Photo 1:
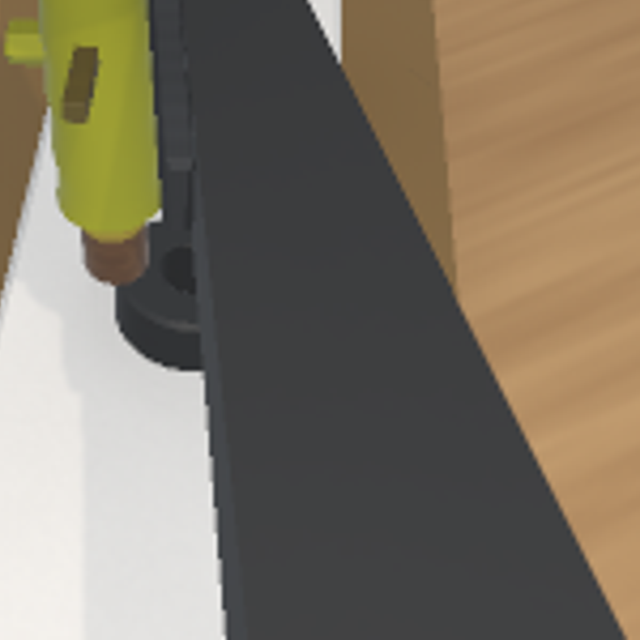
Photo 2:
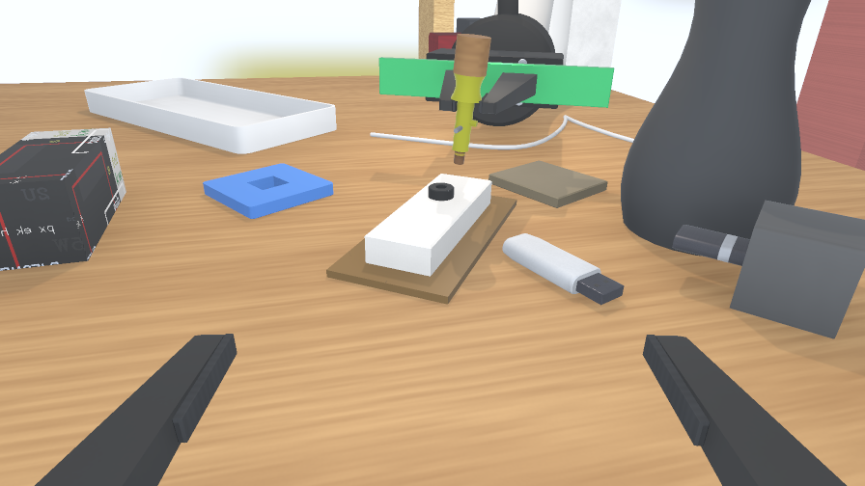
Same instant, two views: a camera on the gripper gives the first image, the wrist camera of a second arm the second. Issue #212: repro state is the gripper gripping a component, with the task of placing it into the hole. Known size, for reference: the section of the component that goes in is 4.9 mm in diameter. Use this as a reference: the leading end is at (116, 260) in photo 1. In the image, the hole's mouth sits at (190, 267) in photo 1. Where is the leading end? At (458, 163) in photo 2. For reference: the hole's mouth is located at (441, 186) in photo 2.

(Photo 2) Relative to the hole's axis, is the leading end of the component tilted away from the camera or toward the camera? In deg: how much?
Away, 1 deg
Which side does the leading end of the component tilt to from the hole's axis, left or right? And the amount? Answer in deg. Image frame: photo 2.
Left, 4 deg
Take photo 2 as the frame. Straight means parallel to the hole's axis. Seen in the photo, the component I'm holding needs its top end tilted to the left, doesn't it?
Yes
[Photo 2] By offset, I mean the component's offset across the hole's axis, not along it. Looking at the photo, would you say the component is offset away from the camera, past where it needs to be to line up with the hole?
Yes
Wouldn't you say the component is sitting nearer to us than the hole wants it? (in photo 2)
No
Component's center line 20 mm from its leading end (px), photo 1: (96, 41)
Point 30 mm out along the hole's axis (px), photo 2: (442, 121)
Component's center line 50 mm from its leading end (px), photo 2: (472, 50)
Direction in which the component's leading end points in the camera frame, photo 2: [-0.09, 0.89, 0.45]
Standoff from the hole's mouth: 9.3 mm
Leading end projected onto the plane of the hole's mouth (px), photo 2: (457, 182)
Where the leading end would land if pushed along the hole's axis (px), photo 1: (115, 352)
